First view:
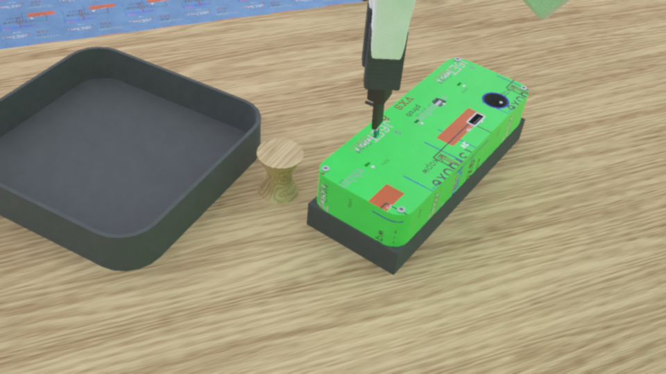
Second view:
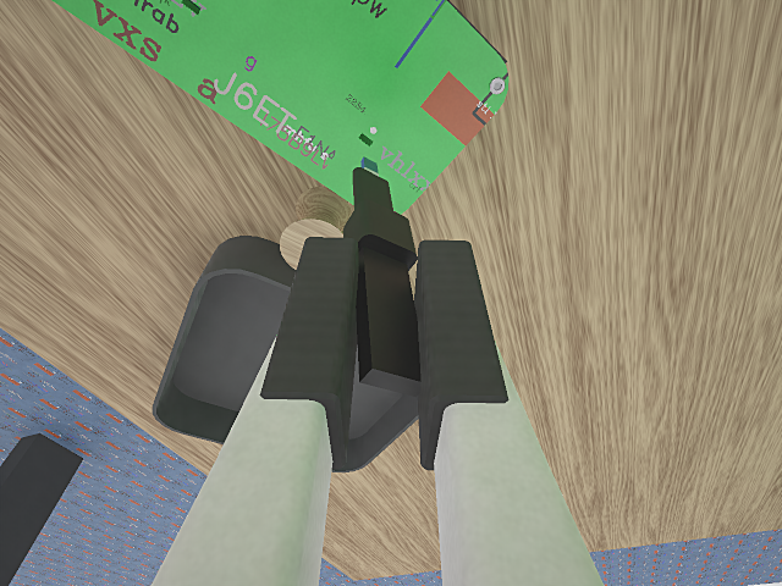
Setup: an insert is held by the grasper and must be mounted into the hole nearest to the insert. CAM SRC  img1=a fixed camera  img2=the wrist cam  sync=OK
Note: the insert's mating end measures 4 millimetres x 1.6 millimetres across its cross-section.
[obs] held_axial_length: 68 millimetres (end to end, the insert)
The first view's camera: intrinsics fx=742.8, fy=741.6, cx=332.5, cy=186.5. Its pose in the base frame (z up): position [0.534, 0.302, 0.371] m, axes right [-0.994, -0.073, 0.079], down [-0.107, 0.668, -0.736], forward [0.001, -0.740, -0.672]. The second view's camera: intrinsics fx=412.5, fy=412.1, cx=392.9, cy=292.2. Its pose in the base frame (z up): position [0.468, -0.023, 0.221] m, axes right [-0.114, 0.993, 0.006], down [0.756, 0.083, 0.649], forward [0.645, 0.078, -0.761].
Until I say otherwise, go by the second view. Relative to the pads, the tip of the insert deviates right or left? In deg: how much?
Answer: 6 deg left
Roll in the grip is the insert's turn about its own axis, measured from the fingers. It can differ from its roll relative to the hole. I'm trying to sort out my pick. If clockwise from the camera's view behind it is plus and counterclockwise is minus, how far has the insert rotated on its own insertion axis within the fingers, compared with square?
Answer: 30°
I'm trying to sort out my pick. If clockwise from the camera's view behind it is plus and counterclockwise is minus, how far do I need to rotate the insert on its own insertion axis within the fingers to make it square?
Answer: -30°
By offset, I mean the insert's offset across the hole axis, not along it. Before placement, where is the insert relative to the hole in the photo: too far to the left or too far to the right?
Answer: It's too far to the right.
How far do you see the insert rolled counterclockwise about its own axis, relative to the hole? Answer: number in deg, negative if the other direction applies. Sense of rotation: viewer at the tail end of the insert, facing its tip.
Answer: +7
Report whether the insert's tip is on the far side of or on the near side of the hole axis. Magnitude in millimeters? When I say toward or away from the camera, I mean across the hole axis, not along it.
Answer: 2.6 mm to the near side
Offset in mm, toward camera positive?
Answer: 2.6 mm
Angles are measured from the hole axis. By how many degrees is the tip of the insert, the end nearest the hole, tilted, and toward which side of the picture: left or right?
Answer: 6° to the left
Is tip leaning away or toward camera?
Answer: toward
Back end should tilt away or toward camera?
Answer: toward
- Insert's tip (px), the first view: (376, 136)
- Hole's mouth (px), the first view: (367, 164)
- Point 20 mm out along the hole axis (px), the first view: (371, 137)
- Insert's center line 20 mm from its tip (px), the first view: (378, 109)
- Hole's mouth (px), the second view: (365, 139)
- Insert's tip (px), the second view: (368, 162)
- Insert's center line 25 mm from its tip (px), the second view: (375, 215)
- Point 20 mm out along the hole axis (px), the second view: (362, 167)
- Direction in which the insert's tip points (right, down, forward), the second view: [-0.10, -0.70, 0.71]
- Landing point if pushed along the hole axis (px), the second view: (371, 132)
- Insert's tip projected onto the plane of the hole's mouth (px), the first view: (371, 166)
